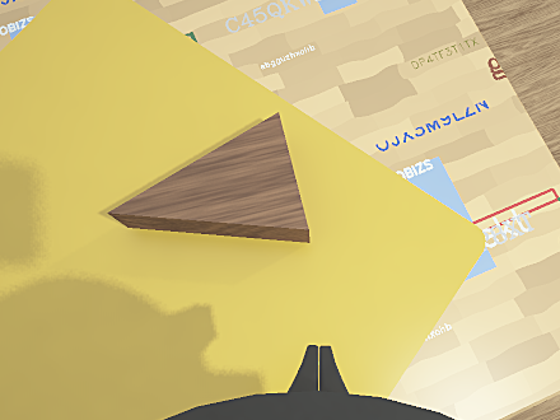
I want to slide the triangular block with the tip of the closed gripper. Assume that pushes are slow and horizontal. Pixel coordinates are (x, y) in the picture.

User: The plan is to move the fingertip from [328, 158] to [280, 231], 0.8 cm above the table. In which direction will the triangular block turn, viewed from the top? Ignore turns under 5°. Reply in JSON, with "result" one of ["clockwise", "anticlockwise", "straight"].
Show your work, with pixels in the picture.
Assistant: In the picture, it goes mostly down.
The center of mass is at [236, 192]. Projected to the push's height, it's at [238, 196].
The push's line passes right of the center of mass.
Pushing down, right of the center of mass, turns it clockwise.
Answer: {"result": "clockwise"}
